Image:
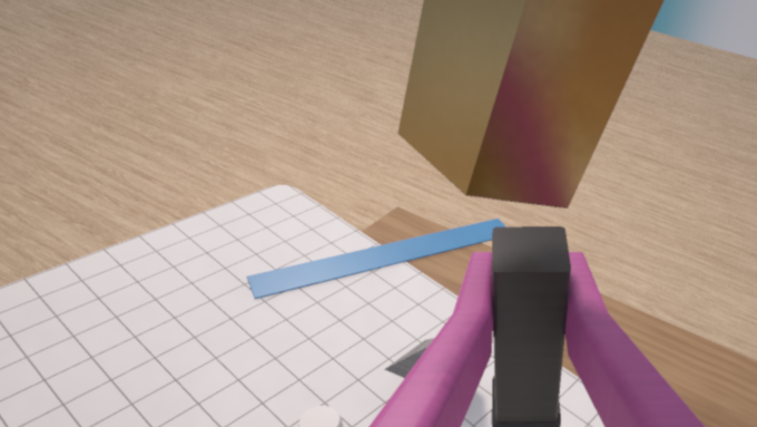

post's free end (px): [530, 248]
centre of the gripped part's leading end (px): [497, 151]
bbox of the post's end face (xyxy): [491, 226, 571, 272]
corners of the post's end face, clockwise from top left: [492, 226], [565, 226], [571, 271], [491, 272]
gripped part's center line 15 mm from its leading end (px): [529, 53]
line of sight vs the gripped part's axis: 63 deg
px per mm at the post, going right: 6.0
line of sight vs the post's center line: 54 deg
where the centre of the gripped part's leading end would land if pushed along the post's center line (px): [498, 239]
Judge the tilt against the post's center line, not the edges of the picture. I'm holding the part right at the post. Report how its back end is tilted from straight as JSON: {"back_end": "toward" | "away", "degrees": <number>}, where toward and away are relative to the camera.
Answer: {"back_end": "toward", "degrees": 2}
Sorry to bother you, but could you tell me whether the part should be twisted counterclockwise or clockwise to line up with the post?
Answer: Clockwise
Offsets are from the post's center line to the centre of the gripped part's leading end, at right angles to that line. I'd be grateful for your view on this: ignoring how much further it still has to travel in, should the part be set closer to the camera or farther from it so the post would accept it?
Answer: closer
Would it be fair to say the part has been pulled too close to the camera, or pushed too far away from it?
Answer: pushed
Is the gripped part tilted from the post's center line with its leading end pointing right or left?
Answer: left
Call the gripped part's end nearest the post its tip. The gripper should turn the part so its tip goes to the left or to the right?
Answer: So the tip goes to the right.
